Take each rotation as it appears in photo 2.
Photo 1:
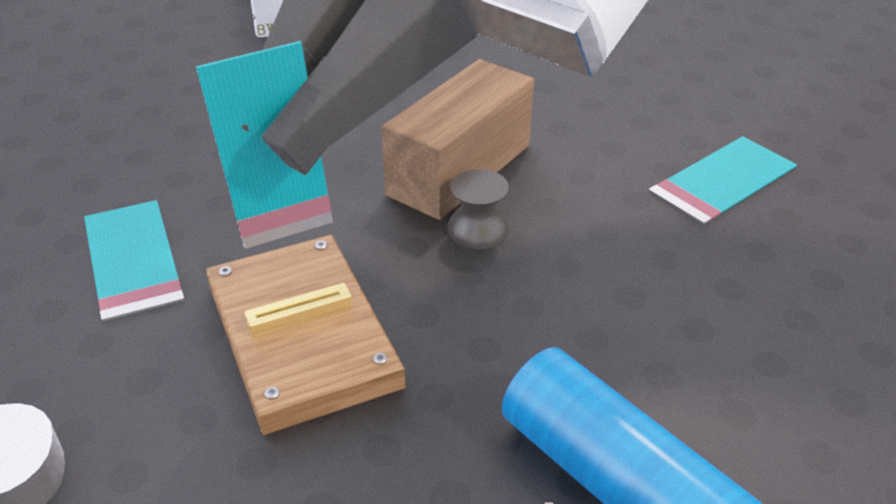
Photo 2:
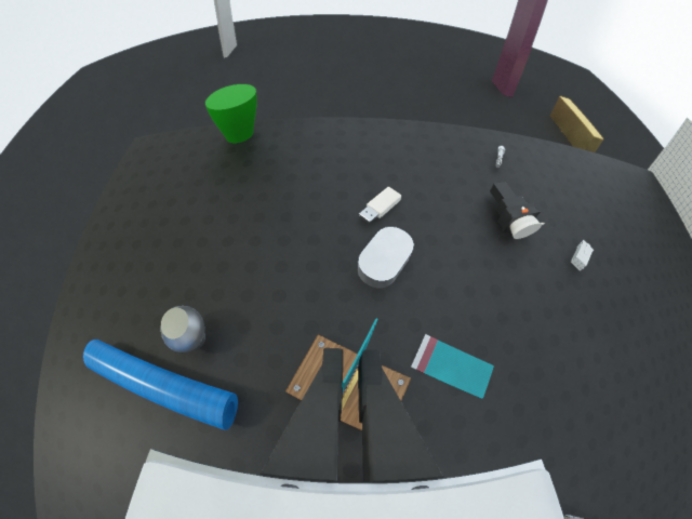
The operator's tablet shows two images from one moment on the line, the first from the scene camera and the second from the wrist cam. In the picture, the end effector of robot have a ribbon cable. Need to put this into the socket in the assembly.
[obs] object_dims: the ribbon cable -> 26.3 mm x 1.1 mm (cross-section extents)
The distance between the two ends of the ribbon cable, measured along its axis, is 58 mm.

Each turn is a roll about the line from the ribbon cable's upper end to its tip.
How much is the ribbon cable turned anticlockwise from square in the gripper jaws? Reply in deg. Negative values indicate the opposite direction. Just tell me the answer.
-25.1
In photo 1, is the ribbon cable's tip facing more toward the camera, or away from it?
Away
